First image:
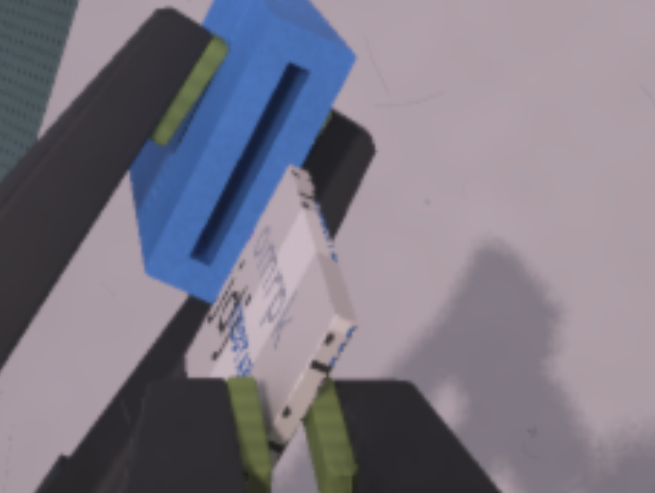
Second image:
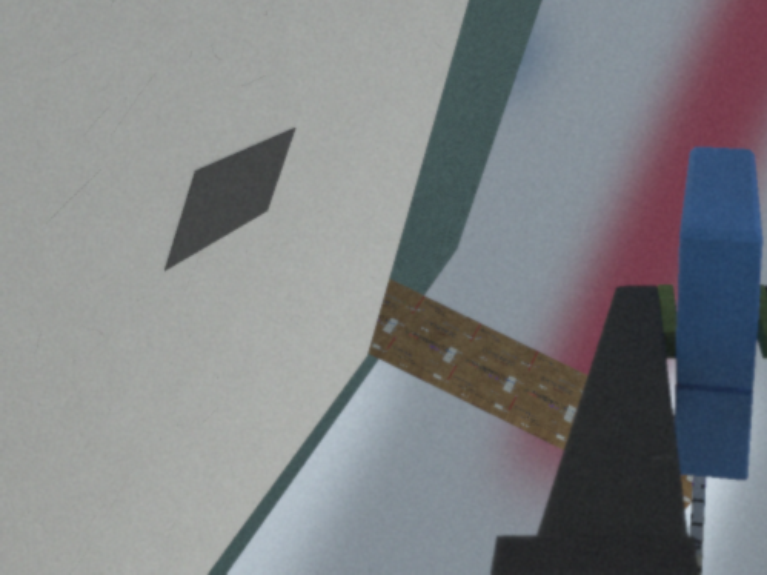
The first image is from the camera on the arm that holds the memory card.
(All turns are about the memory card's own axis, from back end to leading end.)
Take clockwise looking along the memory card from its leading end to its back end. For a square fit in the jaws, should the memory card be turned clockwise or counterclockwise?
Clockwise

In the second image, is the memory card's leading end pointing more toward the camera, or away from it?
Toward

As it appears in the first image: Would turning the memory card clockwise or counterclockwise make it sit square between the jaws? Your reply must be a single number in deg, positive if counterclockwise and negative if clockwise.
24.6
